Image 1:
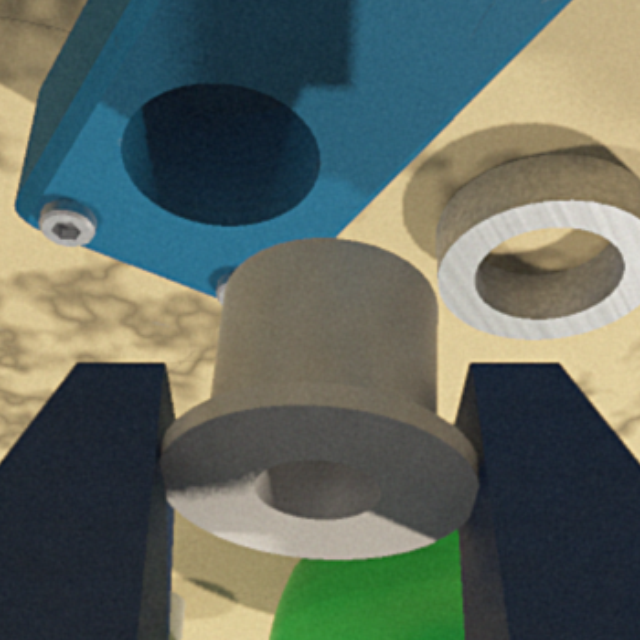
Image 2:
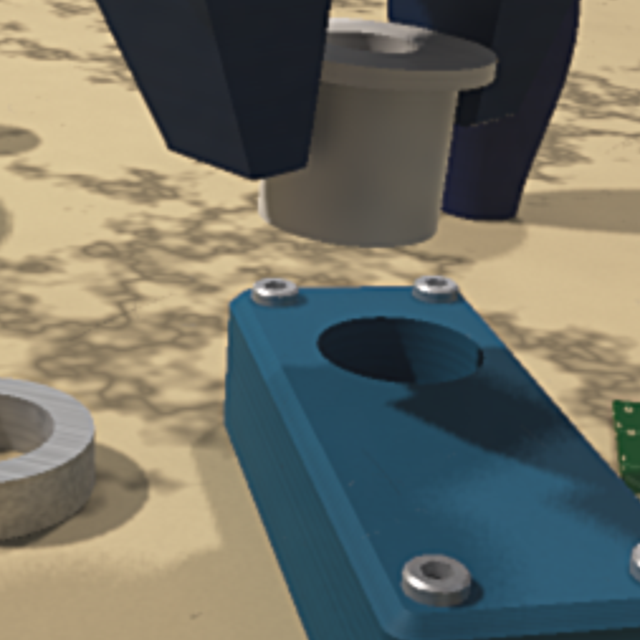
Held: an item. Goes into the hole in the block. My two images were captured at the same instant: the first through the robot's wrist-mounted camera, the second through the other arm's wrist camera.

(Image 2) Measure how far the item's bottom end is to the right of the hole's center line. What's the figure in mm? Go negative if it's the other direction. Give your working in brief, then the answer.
Leading end at (347, 218), hole at (400, 348)
Gap along the axis ≈ 18.5 mm
Pushed straight in, it lands at (334, 371)
Its miss has a component of 63.1 px to the left
Scale that way ≈ 8.47 px/mm
Offset = 63.1 / 8.47 = 7.4 mm
So: -7.4
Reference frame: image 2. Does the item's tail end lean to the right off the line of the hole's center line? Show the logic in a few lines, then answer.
Leading end at (347, 218)
10 mm back along its center line: (358, 128)
If it were straight, that would be at (355, 128)
The difference has a component of 3.3 px to the right
At about 9.36 px/mm, that's 3.3 / 9.36 = 0.4 mm
Its tail end leans asin(0.4 / 10) = 2° that way, so its leading end points to the left
So: Yes
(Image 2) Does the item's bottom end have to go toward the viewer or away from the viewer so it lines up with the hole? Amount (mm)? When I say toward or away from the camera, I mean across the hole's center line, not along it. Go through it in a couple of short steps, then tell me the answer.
Image 2: leading end at (347, 218), hole at (400, 348)
Image 1: leading end at (330, 309), hole at (220, 160)
Let g be the gap along the axis, d the offset away from image 2's camera, and s the offset to the right in image 2
s ≈ -7.4 mm
In image 2 it looks 13.6 mm out along the axis: 0.92 g + 0.39 d + 0.01 s = 13.6
In image 1 it looks 11.3 mm across the axis (right is positive): -0.66 d - 0.75 s = 11.3
Solving: g = 18.6 mm, d = -8.7 mm
So: 8.7 mm away
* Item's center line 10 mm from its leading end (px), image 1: (323, 399)
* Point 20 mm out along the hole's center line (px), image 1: (206, 319)
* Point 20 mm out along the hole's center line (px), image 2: (417, 188)
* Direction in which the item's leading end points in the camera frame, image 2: [-0.10, 0.90, 0.43]
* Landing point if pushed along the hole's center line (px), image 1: (333, 161)
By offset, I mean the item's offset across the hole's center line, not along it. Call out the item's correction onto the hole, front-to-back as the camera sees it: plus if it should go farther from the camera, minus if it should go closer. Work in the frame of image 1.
+0.8 mm
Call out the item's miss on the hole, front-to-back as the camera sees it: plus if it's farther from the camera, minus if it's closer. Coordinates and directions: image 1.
-0.8 mm
